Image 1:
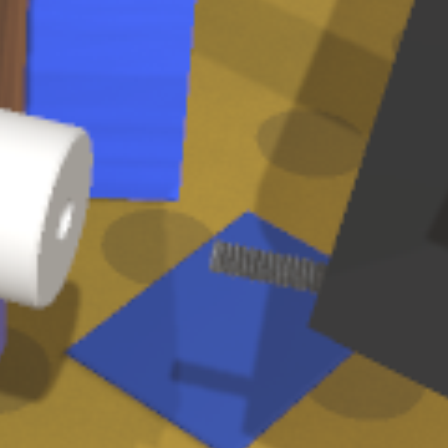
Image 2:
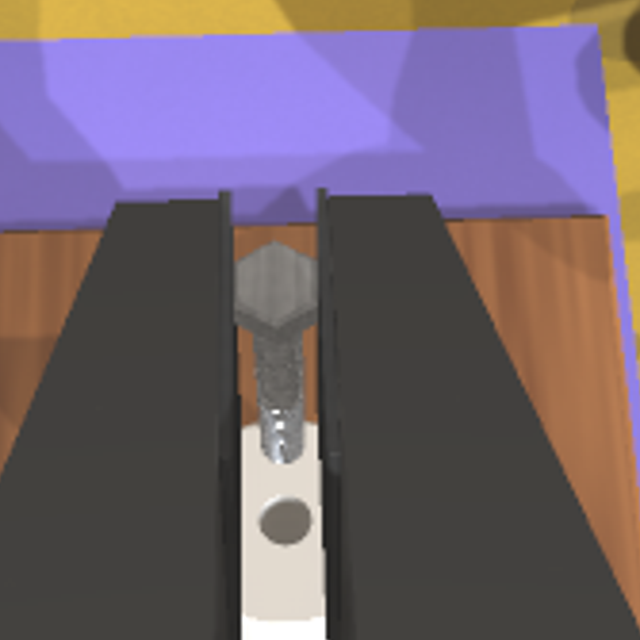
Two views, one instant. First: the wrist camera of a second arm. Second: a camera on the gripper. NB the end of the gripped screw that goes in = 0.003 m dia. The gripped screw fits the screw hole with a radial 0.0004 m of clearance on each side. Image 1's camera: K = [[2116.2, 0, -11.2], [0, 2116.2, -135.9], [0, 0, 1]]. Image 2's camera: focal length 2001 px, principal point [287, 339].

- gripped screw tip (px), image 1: [213, 255]
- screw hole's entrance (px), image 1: [65, 219]
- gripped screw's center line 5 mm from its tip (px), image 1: [269, 267]
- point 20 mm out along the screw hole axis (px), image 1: [283, 274]
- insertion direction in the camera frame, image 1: [-0.94, -0.19, 0.29]
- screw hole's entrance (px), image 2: [285, 520]
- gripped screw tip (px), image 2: [283, 444]
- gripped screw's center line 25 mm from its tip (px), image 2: [275, 282]
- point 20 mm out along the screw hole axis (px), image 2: [281, 403]
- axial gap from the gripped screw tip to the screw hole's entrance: 13.7 mm
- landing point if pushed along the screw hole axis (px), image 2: [285, 521]
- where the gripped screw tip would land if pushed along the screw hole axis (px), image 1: [65, 218]
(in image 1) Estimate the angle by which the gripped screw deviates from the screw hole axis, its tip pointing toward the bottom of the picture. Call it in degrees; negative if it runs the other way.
+2
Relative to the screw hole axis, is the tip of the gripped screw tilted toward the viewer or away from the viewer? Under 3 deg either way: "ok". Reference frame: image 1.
ok
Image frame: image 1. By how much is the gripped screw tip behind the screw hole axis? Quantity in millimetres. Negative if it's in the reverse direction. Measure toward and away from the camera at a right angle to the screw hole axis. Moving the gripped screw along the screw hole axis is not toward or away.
-0.1
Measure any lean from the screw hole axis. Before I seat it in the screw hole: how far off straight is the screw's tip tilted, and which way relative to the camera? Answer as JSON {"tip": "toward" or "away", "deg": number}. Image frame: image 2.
{"tip": "away", "deg": 3}
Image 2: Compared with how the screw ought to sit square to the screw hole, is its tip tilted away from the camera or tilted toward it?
Away from the camera
